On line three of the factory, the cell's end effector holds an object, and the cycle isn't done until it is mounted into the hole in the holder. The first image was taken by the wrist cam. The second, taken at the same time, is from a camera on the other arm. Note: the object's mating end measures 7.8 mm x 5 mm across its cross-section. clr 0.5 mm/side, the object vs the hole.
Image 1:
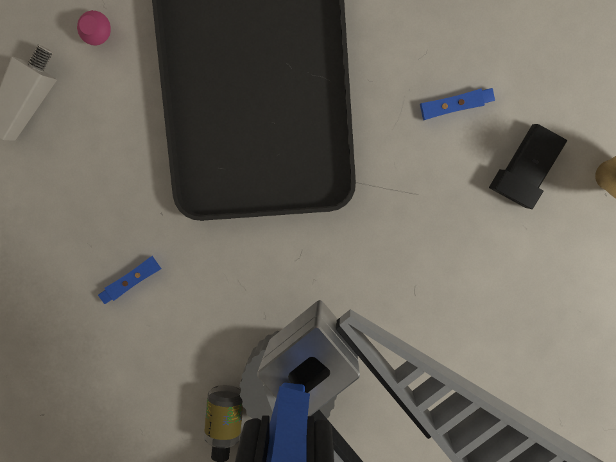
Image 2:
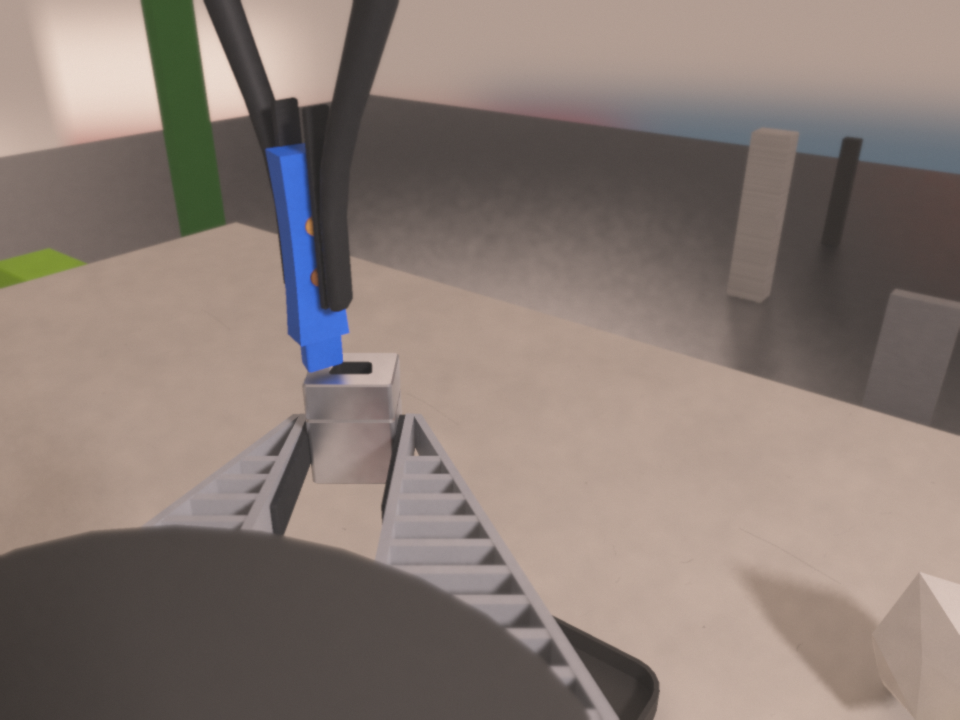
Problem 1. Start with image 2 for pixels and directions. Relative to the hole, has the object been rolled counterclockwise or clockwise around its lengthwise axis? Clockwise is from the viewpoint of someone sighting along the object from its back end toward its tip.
counterclockwise

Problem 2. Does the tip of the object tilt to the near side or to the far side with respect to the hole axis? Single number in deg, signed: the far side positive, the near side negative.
3

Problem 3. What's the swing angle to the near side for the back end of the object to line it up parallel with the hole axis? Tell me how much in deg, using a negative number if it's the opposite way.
-3

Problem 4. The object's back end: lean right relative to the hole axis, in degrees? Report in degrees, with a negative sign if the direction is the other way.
0
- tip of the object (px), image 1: (289, 398)
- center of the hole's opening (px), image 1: (308, 375)
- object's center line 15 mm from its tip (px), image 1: (286, 433)
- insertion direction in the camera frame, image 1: [0.06, -0.13, 0.99]
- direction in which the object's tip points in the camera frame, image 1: [0.01, -0.16, 0.99]
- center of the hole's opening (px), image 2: (352, 367)
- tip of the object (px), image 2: (321, 363)
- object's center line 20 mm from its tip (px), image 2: (312, 271)
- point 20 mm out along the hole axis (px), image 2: (344, 275)
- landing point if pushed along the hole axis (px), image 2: (322, 370)
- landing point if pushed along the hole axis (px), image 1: (290, 395)

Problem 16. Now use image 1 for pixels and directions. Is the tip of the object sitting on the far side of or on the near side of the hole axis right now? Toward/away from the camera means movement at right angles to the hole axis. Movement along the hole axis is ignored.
far side

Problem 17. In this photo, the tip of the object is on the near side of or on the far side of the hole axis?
far side
